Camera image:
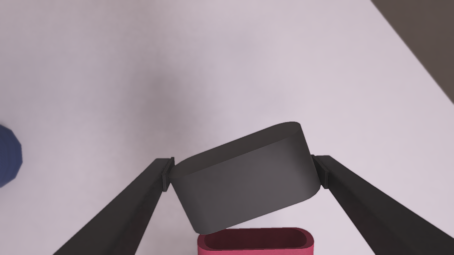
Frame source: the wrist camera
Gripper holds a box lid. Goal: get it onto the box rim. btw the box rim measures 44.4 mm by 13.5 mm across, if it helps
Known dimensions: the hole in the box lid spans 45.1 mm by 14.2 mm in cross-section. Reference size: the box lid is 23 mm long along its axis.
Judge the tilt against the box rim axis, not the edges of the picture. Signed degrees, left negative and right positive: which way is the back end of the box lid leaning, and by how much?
-20°

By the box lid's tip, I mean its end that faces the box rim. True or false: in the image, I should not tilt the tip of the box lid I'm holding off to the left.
False

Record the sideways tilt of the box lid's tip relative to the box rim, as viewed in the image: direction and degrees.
Right, 20°

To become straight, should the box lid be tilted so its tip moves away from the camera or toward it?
It should be tilted so its tip moves toward the camera.

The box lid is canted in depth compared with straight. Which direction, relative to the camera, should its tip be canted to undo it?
Toward the camera
